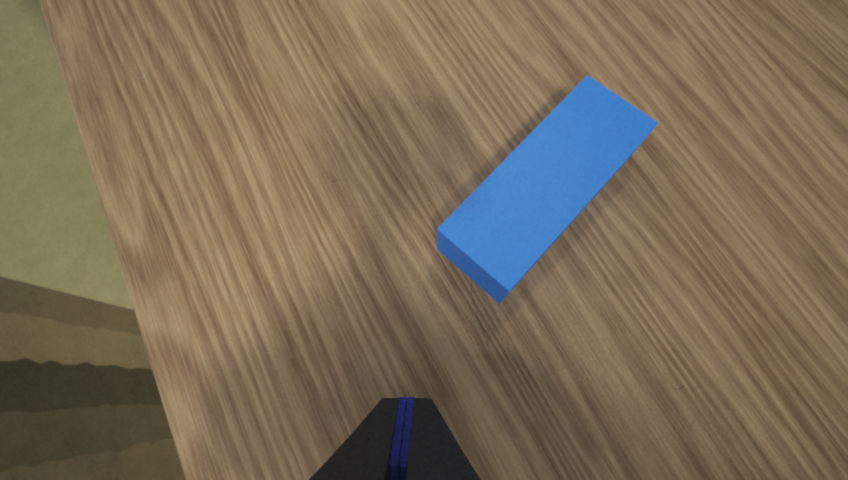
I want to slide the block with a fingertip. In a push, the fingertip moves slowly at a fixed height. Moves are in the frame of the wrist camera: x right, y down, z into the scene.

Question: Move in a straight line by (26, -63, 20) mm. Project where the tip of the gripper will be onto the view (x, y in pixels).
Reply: (481, 215)

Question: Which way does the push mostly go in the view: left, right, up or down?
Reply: up

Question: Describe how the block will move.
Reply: It slides, and turns clockwise by about 10° (seen from above).
